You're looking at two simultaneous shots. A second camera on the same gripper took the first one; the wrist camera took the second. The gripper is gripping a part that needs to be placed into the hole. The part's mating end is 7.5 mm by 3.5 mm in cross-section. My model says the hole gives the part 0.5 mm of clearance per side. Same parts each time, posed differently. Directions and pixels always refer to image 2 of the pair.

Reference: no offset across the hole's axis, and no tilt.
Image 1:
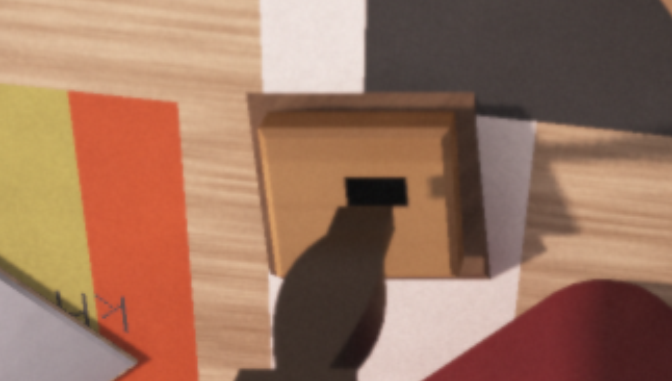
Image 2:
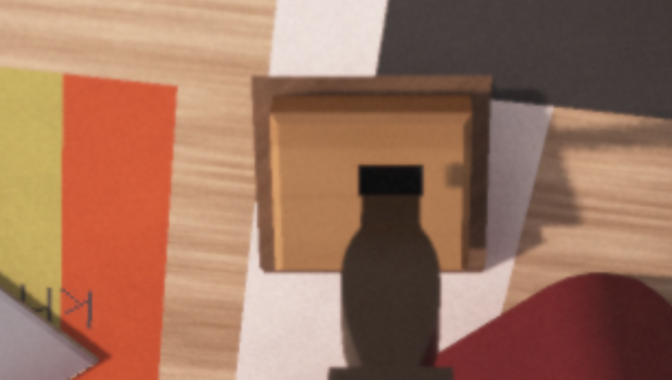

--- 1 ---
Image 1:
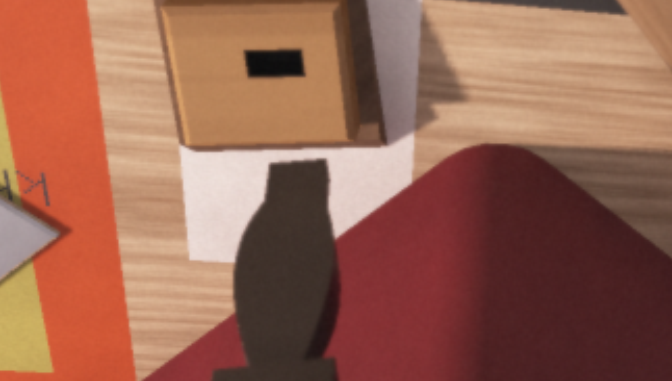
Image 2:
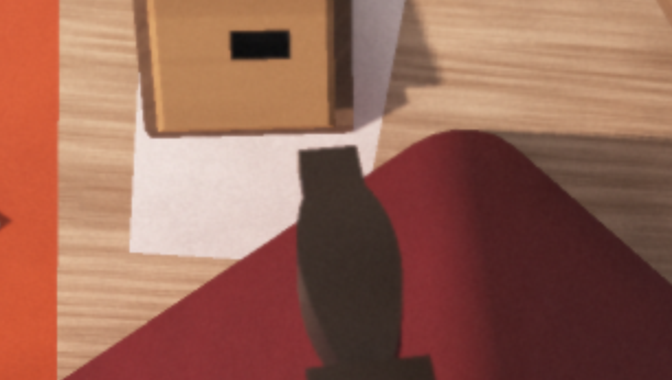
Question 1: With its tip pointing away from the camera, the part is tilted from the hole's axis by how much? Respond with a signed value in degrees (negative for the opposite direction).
-7

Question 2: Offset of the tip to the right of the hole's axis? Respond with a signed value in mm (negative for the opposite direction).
9
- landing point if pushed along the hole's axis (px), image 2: [324, 46]
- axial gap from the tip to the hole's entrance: 30 mm

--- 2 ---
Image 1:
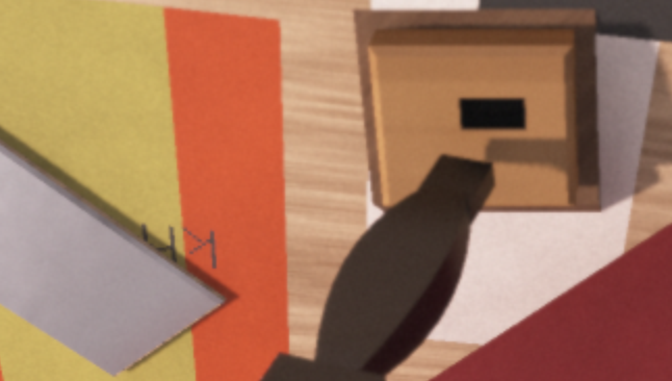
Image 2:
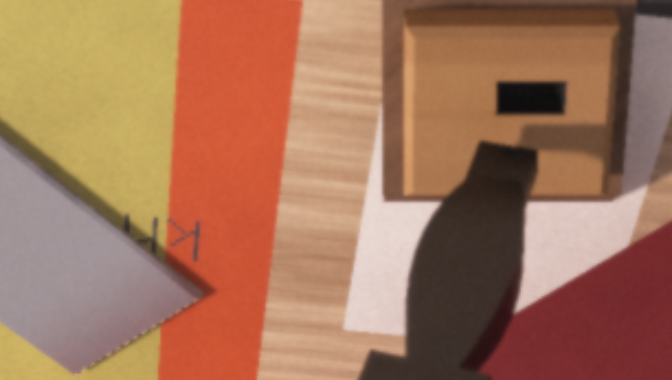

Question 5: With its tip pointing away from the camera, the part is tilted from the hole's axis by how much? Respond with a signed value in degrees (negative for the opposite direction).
-8

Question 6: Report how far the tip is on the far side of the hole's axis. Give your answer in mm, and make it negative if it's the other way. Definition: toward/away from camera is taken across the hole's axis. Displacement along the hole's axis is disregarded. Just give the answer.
5

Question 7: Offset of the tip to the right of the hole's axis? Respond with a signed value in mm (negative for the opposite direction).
-4
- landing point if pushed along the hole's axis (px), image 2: [506, 138]
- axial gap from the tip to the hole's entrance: 4 mm

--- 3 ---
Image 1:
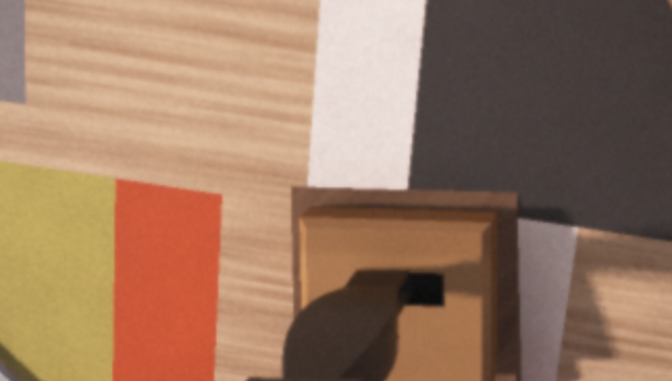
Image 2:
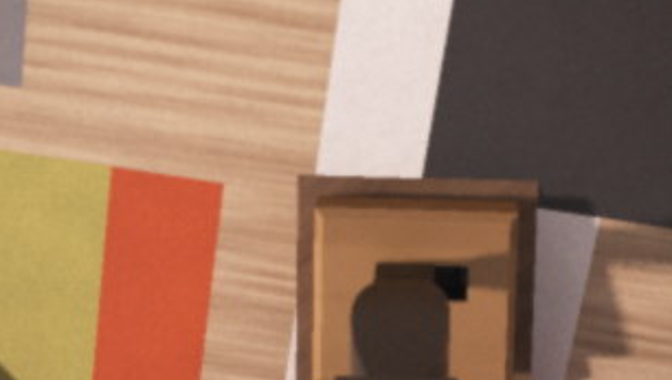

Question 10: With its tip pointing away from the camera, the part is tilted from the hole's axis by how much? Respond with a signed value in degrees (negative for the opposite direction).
-1

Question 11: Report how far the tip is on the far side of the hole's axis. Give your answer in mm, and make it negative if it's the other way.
-1

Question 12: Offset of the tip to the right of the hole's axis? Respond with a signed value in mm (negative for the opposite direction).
-4
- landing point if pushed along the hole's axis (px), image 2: [404, 274]
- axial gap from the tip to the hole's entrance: 0 mm

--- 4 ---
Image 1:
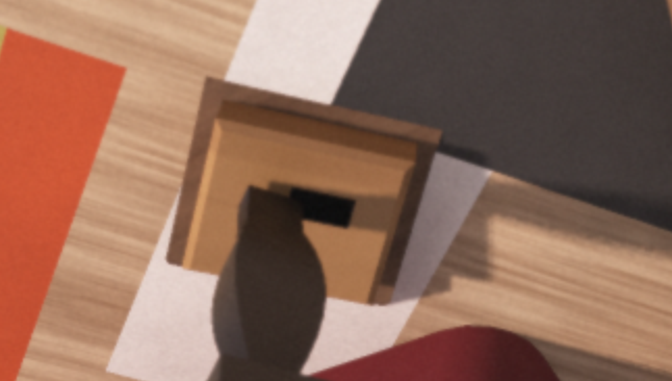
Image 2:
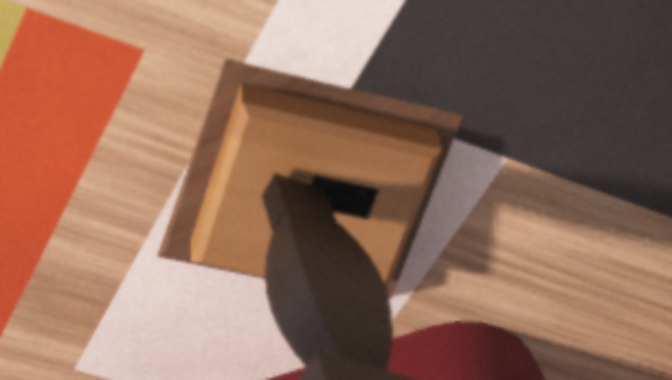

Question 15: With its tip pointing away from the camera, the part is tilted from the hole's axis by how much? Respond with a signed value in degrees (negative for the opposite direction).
-3

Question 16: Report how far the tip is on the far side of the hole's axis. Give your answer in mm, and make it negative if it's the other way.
-3

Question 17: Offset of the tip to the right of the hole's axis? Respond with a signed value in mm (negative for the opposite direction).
-6
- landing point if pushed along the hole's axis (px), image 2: [292, 187]
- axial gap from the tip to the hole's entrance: 1 mm

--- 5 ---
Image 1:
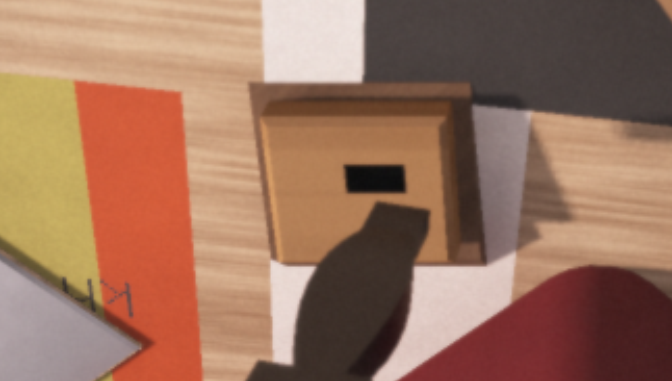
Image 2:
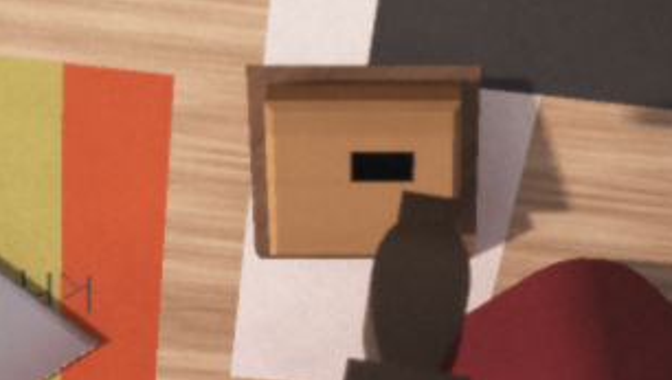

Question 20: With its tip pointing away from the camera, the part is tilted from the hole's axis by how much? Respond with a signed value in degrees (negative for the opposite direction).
0

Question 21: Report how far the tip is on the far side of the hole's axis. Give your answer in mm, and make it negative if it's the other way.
-1

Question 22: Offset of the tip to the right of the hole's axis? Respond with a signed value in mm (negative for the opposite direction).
6
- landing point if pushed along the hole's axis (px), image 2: [427, 160]
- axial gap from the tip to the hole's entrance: 12 mm
